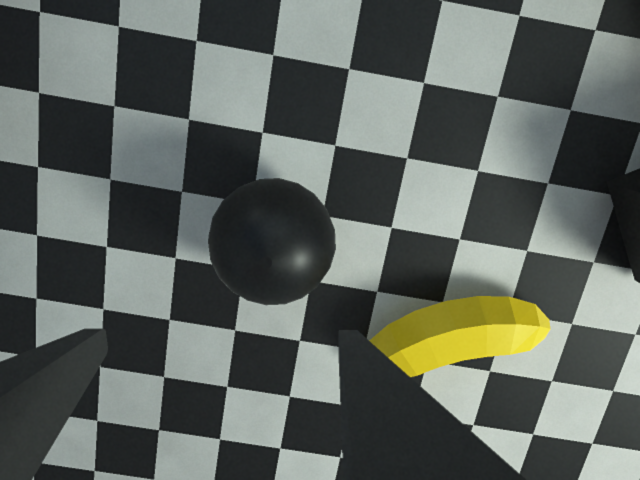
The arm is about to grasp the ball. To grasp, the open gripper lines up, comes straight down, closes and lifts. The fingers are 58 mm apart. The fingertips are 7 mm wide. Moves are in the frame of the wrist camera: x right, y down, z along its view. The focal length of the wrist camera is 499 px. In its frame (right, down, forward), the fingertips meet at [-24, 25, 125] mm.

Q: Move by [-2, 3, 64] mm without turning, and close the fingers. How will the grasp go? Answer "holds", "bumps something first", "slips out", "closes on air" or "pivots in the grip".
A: closes on air

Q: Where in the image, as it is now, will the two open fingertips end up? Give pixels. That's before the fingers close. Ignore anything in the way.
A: [174, 314] and [327, 315]

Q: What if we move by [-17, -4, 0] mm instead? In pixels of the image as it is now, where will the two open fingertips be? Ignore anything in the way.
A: [37, 324] and [268, 325]

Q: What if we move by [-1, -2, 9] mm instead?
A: [117, 323] and [333, 324]

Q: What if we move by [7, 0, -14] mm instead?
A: [110, 351] and [371, 353]

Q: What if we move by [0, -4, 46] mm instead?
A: [164, 300] and [333, 301]
